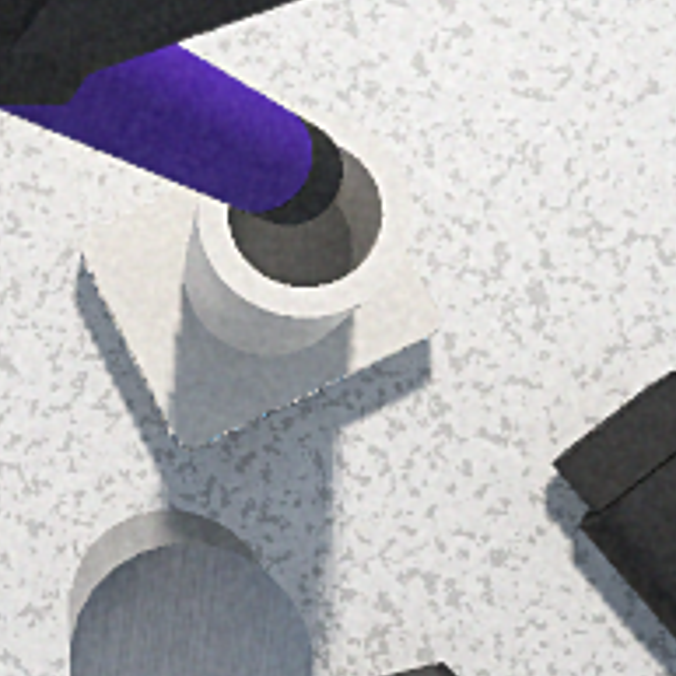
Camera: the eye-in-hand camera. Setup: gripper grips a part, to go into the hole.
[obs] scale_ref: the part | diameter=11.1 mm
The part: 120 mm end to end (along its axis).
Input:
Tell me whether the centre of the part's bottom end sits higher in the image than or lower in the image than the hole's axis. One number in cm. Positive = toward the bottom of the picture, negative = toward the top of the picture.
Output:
0.08

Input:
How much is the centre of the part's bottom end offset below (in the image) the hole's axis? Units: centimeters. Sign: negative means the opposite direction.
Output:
0.08

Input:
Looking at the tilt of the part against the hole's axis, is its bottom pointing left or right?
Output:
right
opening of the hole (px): [304, 212]
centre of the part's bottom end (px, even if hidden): [292, 174]
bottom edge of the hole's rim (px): [306, 287]
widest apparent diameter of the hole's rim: 155 px
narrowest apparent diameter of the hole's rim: 149 px
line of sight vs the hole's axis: 10°
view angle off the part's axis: 19°
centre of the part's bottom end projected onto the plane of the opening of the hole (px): [270, 219]
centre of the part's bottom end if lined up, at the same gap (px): [332, 165]
